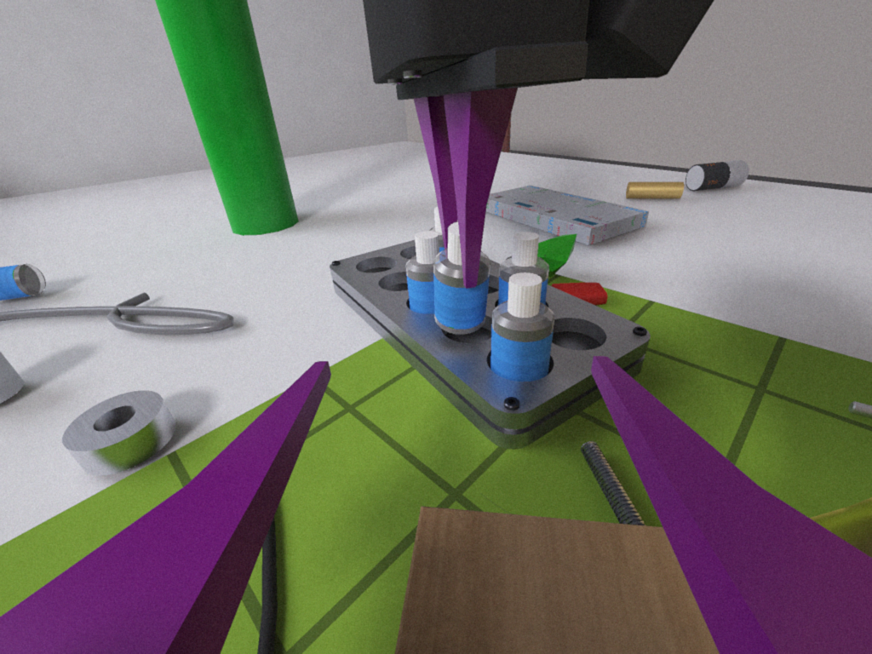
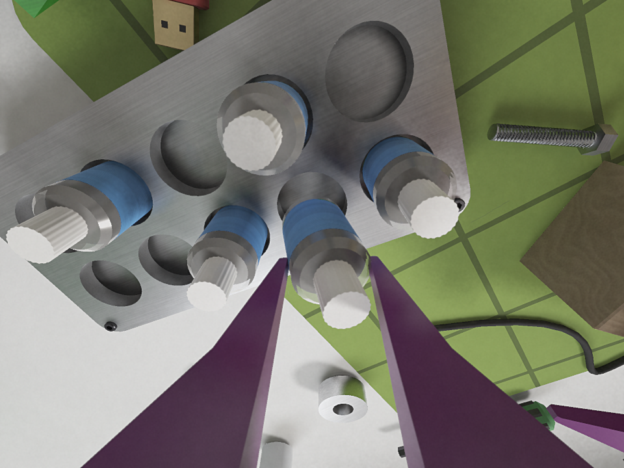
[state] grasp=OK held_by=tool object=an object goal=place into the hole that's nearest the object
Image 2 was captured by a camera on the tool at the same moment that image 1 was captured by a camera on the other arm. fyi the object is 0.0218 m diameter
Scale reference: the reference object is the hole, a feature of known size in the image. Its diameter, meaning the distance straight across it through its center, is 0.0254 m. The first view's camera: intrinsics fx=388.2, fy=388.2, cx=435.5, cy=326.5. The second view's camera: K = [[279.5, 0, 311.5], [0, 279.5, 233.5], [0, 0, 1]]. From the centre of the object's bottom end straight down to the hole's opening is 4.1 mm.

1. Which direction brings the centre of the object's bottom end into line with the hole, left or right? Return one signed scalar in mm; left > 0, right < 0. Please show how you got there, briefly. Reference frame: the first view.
Leading end at (459, 320), hole at (469, 327)
Gap along the axis ≈ 4.1 mm
Pushed straight in, it lands at (460, 328)
Its miss has a component of 9.7 px left
Scale that way ≈ 2.26 px/mm
Offset = 9.7 / 2.26 = 4.3 mm
Answer: -4.3
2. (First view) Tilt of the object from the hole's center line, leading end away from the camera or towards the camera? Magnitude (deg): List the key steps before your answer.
If it were straight, the object would be seen about 59° from end-on
It's seen about 49° from end-on
Its rear end leans 59 - 49 = 10° towards the camera, so its leading end points away from the camera
Answer: Away, 10°
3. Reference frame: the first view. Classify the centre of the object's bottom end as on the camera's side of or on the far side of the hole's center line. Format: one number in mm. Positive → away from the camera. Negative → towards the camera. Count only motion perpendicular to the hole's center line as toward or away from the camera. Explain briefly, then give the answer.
The first view: leading end at (459, 320), hole at (469, 327)
The second view: leading end at (312, 222), hole at (312, 206)
Let g be the gap along the axis, d the offset away from the first view's camera, and s the offset to the right in the first view
s ≈ -4.3 mm
In the first view it looks 2.9 mm out along the axis: 0.85 g + 0.53 d + 0.01 s = 2.9
In the second view it looks 0.2 mm across the axis (right is positive): -0.98 d + 0.2 s = 0.2
Solving: g = 4.1 mm, d = -1.1 mm
Answer: -1.1
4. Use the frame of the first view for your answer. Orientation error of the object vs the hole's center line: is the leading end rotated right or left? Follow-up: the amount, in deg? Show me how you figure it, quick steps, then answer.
Leading end at (459, 320)
20 mm back along its center line: (461, 283)
If it were straight, that would be at (458, 278)
The difference has a component of 2.6 px right
At about 2.47 px/mm, that's 2.6 / 2.47 = 1.1 mm
Its rear end leans asin(1.1 / 20) = 3° that way, so its leading end points left
Answer: Left, 3°
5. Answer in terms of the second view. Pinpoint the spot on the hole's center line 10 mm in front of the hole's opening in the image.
(311, 218)
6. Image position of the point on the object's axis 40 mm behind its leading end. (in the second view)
(342, 298)
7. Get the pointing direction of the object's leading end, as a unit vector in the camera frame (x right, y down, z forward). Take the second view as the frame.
[-0.17, -0.48, 0.86]
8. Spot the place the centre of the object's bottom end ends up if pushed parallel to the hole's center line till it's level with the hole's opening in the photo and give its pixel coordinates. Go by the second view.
(312, 217)
